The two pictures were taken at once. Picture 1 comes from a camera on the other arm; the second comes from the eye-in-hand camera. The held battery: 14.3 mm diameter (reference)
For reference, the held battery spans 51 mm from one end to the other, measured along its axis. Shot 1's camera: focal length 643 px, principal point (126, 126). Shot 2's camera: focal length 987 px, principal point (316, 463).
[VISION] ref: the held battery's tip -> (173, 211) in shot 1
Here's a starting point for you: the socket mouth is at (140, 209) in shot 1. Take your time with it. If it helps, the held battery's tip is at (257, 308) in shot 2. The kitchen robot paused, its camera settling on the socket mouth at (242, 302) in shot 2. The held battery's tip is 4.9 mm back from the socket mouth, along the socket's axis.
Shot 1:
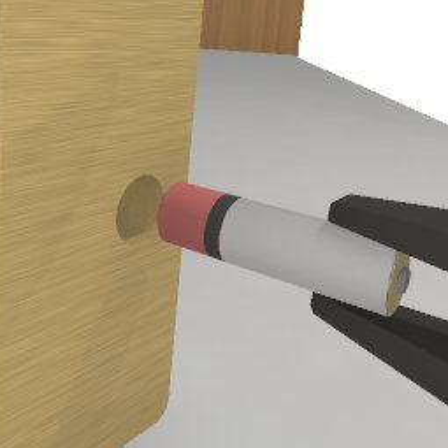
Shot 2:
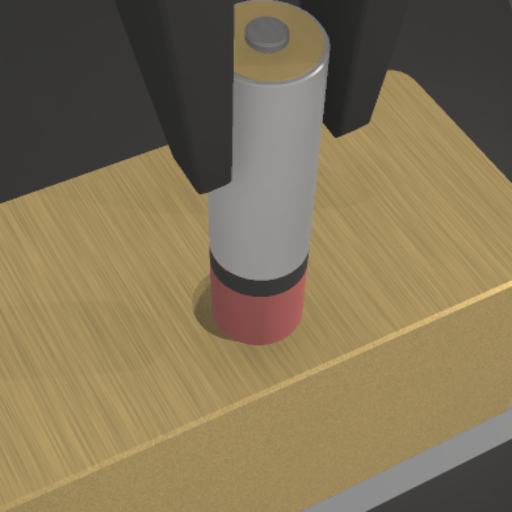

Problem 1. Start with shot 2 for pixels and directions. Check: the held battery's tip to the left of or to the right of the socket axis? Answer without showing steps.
Right
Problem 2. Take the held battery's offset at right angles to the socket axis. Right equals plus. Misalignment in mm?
2.3 mm
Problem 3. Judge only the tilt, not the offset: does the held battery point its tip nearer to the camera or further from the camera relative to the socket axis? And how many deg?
Further, 4°
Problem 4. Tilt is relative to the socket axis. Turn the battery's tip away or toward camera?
toward
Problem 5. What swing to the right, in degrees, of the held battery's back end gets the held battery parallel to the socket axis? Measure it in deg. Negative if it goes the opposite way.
-2
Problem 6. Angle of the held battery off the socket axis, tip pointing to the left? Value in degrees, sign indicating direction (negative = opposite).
2
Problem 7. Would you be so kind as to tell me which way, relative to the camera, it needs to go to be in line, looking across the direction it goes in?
Away from the camera
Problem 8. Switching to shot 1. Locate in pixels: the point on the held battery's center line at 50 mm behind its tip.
(399, 279)
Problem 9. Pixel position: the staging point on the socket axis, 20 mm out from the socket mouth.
(213, 235)
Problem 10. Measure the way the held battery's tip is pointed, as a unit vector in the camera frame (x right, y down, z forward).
[-0.79, -0.17, 0.59]
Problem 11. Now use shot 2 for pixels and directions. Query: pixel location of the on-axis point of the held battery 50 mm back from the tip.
(266, 39)
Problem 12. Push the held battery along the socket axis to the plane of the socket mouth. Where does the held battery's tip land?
(257, 328)
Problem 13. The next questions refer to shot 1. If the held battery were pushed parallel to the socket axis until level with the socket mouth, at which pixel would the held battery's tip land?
(157, 206)
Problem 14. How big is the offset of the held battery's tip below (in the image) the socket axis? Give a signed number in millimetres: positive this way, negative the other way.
-2.1
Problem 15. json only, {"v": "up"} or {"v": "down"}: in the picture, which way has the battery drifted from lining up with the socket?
{"v": "up"}
